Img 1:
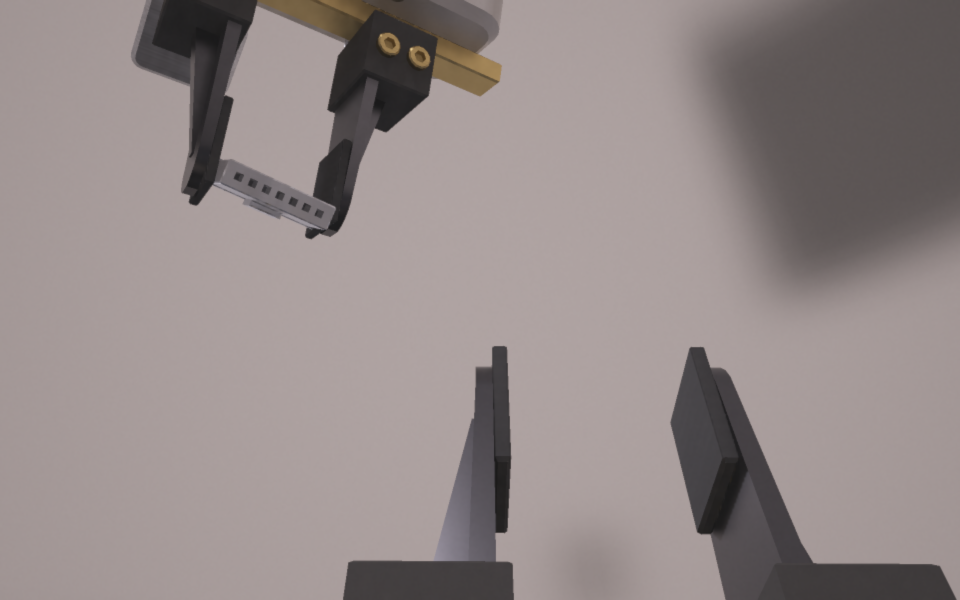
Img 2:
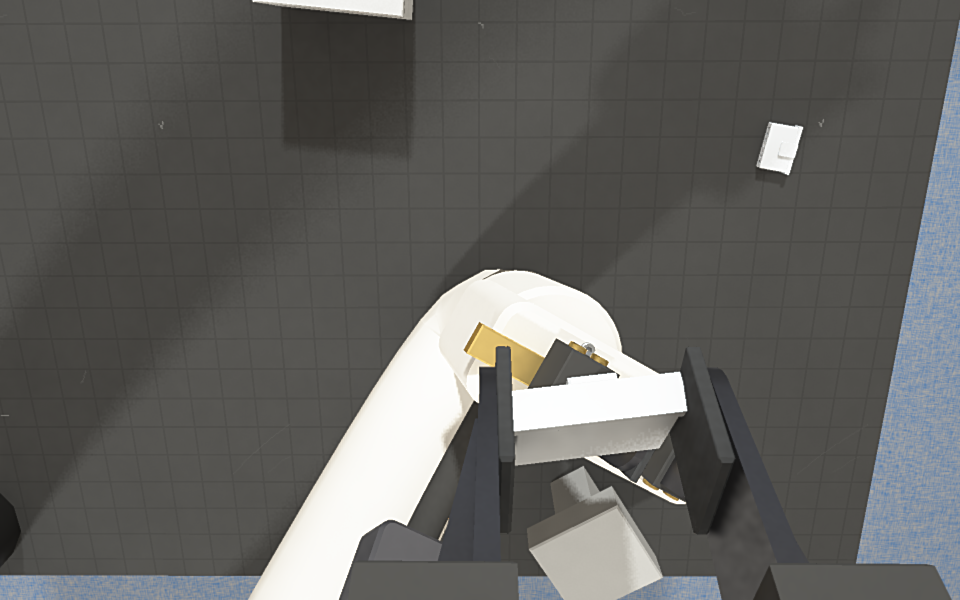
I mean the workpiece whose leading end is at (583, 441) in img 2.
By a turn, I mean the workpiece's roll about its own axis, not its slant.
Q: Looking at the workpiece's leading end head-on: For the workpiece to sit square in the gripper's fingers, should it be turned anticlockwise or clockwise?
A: anticlockwise
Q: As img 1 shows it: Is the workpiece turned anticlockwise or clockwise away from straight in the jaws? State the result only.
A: clockwise
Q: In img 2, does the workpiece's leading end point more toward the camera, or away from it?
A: away
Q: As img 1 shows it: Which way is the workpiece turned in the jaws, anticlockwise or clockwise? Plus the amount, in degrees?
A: 7° clockwise
